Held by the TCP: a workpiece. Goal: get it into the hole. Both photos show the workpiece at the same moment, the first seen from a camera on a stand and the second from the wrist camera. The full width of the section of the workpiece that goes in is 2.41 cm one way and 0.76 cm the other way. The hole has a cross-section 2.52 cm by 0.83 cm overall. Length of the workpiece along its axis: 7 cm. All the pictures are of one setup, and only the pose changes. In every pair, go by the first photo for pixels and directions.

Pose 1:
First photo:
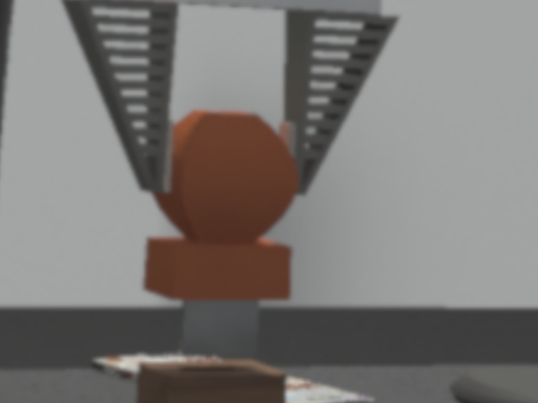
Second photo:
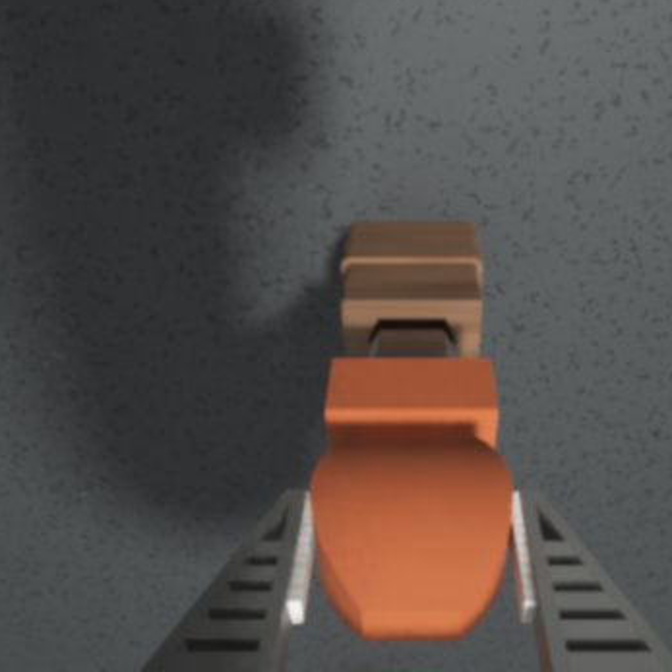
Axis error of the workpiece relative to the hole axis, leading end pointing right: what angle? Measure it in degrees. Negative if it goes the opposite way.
0.0

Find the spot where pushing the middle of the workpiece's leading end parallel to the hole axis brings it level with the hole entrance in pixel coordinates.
(212, 367)

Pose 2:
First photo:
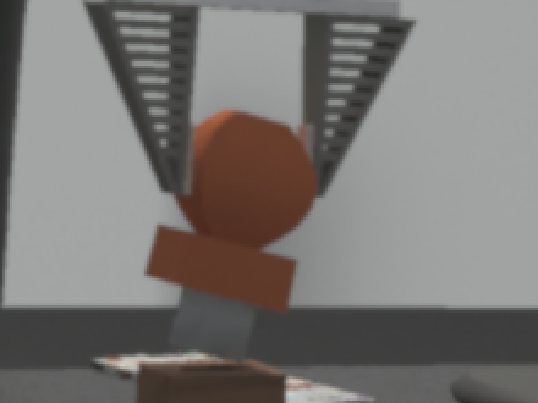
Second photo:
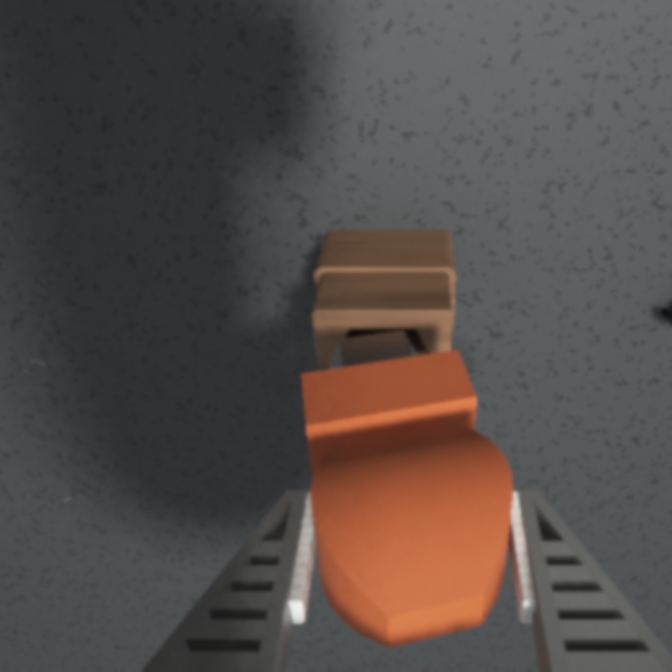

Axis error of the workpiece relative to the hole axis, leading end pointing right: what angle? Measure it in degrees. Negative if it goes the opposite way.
-10.4

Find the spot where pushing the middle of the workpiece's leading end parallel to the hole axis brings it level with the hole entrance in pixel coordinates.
(200, 366)

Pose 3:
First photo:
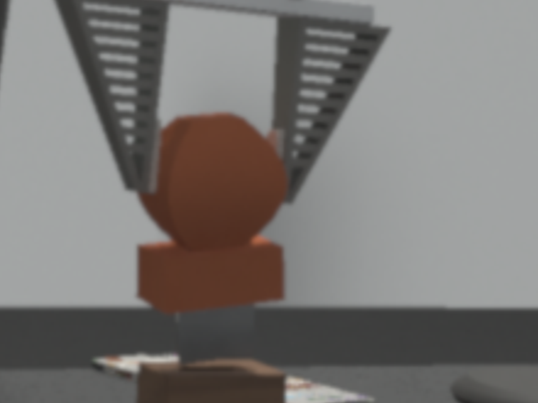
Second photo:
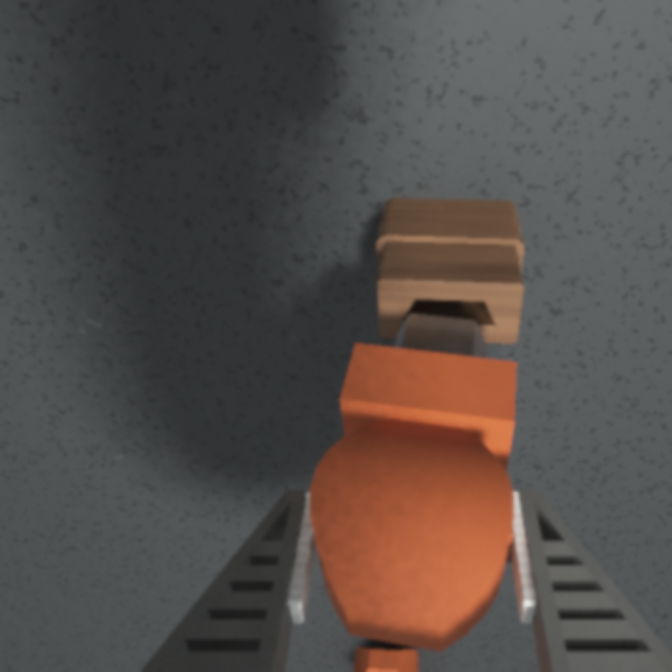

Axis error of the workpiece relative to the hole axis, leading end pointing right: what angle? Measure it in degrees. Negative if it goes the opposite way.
3.0

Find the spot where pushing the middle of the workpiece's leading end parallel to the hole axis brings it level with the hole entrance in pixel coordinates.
(209, 368)
